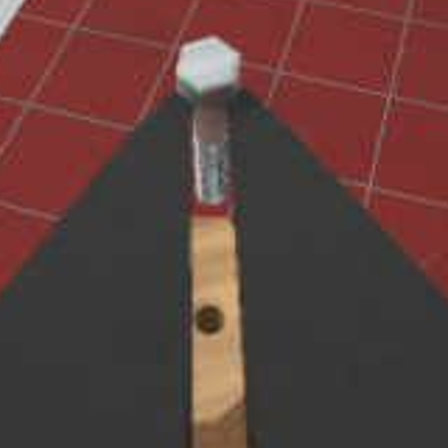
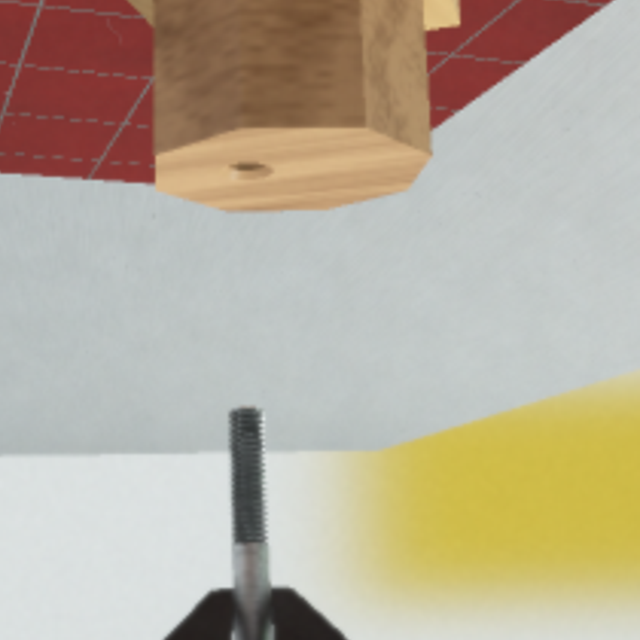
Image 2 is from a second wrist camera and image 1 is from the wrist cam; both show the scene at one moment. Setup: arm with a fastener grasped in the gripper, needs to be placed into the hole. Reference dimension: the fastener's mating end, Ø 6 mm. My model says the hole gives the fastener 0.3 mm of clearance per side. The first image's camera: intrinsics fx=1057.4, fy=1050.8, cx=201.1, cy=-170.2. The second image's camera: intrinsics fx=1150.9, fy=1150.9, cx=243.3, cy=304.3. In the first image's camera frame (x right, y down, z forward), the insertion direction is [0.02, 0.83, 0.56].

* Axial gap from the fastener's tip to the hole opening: 40.6 mm
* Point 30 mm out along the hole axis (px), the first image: (207, 226)
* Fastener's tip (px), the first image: (212, 191)
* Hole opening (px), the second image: (246, 171)
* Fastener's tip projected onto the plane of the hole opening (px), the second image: (240, 171)
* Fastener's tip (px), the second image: (246, 411)
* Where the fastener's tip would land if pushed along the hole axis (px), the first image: (214, 315)
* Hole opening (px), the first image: (209, 316)
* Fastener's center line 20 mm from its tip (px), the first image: (210, 135)
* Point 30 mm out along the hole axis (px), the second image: (251, 346)
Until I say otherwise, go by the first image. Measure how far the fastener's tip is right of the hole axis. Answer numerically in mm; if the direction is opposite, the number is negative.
+1.1
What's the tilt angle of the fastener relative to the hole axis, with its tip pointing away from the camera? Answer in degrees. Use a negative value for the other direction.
+10
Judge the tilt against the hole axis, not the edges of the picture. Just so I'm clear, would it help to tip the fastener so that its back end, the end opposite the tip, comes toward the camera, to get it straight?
No
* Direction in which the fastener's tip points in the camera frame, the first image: [0.02, 0.73, 0.69]
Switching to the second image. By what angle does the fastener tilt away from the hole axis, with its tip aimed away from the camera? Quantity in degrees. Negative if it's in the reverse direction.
+10
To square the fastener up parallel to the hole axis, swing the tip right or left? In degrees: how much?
0 degrees
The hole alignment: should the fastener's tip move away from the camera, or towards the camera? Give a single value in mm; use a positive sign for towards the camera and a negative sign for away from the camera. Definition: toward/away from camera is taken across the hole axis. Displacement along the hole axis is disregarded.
0.0
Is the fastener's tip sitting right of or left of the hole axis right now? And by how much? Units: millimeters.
1.1 mm left
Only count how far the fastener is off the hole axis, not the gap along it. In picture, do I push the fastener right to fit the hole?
Yes
